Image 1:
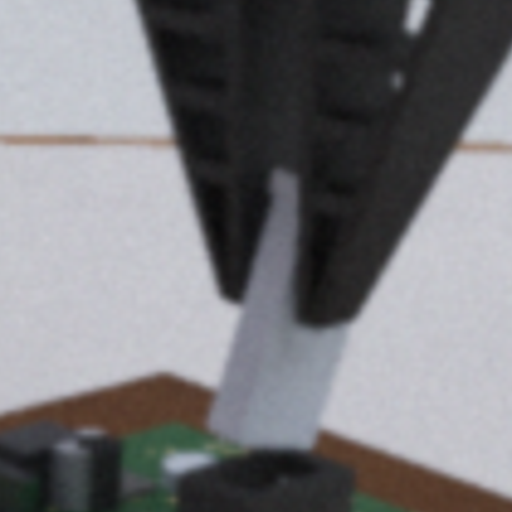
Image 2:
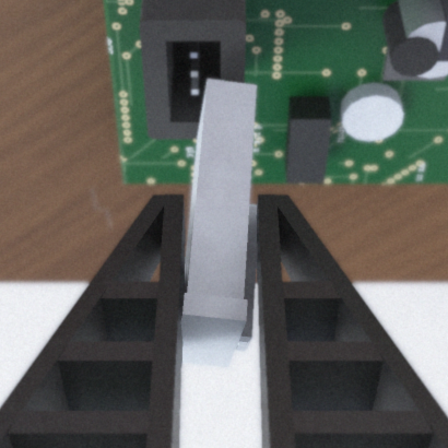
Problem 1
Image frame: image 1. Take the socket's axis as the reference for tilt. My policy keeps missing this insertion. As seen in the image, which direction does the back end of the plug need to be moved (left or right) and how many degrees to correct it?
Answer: Left, 11 degrees
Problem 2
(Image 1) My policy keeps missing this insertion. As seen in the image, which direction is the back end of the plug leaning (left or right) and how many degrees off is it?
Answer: Right, 11 degrees
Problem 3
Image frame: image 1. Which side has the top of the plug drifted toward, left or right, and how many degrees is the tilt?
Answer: Right, 11°
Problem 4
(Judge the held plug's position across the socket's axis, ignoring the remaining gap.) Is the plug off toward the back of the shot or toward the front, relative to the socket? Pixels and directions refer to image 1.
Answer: Toward the back
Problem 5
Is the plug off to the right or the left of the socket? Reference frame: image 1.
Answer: It's off to the left.
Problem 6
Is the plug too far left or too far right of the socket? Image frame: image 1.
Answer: left
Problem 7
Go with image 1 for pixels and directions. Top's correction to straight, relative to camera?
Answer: 8° toward the camera.
